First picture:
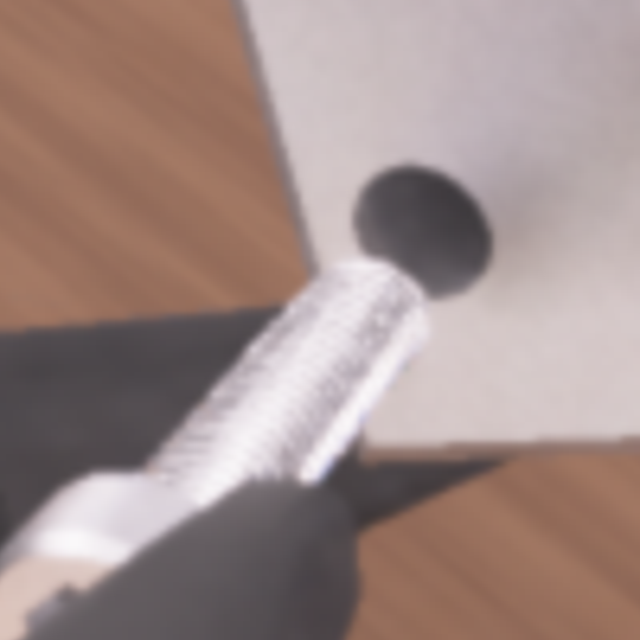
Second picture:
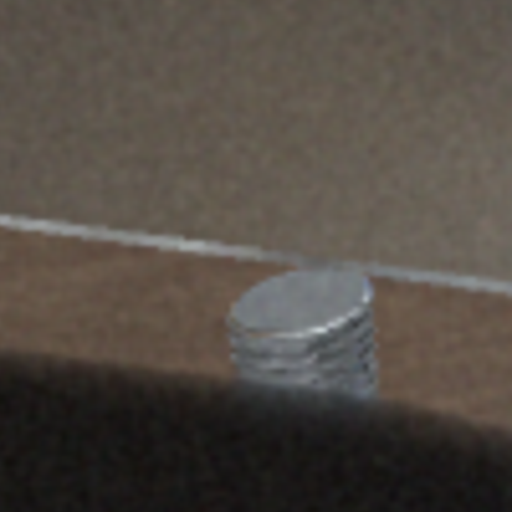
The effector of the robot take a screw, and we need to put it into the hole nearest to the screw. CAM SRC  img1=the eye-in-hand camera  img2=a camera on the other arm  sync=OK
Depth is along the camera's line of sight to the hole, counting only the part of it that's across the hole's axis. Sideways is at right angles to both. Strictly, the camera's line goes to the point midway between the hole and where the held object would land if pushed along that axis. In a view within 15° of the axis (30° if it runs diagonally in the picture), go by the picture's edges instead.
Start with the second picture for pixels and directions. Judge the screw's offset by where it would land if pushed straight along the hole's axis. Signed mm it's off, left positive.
2.0 mm

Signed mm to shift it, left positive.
-2.0 mm
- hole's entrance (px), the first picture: (422, 232)

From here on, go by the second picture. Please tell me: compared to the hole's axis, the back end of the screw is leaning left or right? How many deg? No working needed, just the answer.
0.4 degrees left
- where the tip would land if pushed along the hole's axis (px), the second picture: (292, 199)
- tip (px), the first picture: (372, 312)
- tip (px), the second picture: (300, 298)
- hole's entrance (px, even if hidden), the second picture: (342, 196)
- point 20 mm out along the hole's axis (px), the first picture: (239, 402)
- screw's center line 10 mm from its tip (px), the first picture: (291, 406)
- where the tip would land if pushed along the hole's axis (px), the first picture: (417, 269)
